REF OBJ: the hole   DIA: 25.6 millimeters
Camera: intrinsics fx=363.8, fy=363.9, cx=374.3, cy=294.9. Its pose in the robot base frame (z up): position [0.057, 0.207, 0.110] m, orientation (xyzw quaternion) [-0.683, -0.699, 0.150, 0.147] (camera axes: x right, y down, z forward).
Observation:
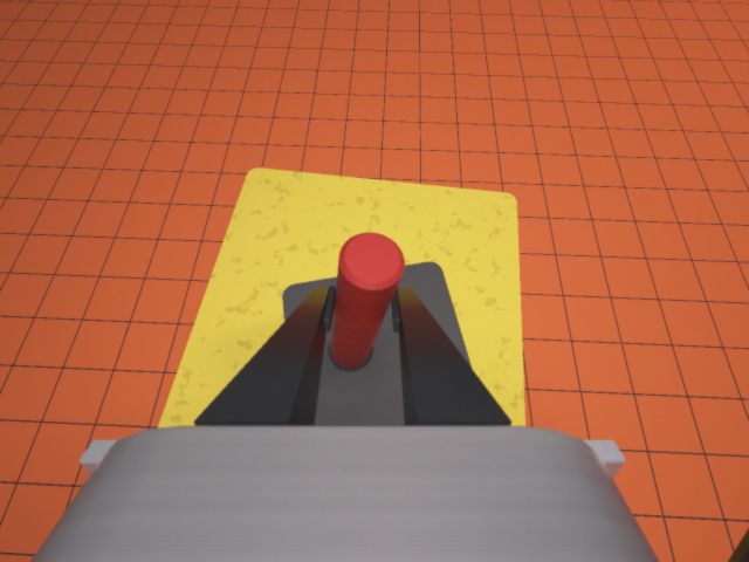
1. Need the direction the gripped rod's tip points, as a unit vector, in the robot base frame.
[0.02, -0.13, -0.99]
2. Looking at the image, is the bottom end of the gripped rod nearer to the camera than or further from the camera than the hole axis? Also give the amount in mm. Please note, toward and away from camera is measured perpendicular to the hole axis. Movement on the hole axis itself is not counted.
2.6 mm nearer
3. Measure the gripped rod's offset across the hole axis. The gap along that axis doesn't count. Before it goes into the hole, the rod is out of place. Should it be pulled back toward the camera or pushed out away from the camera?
Pushed out
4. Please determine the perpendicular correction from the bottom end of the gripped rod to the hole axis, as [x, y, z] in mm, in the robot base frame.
[-2.6, -0.4, 0.0]
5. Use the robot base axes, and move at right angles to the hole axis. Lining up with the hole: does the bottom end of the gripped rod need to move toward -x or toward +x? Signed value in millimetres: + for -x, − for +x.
2.6
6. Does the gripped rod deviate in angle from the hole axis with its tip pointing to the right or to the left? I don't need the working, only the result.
Left
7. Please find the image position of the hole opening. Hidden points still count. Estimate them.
[350, 349]
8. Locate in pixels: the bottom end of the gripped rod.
[350, 349]
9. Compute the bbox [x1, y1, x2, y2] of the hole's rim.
[330, 330, 370, 368]
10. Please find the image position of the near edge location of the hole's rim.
[354, 368]
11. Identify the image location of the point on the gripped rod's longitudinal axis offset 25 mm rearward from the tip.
[353, 337]
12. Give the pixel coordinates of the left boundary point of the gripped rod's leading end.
[334, 352]
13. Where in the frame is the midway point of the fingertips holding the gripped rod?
[363, 291]
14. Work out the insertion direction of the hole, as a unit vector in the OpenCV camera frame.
[0.00, 0.41, 0.91]
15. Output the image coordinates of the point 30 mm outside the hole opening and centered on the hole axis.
[347, 334]
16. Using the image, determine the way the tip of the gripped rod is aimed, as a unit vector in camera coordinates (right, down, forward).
[-0.13, 0.42, 0.90]
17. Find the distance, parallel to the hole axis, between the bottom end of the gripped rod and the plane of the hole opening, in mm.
Unclear from this far: about 0 to 21 mm. A closer look would help.
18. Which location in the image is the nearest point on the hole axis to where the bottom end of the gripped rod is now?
[349, 345]
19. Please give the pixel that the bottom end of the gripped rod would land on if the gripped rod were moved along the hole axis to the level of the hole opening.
[350, 353]
